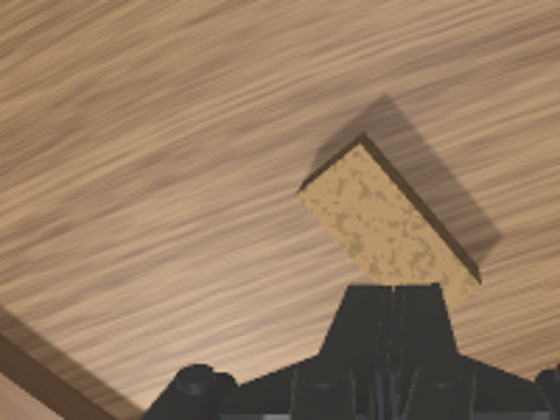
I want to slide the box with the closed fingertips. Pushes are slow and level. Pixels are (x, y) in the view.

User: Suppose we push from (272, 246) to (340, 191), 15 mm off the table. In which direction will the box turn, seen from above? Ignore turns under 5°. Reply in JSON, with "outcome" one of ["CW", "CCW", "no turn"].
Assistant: {"outcome": "CW"}
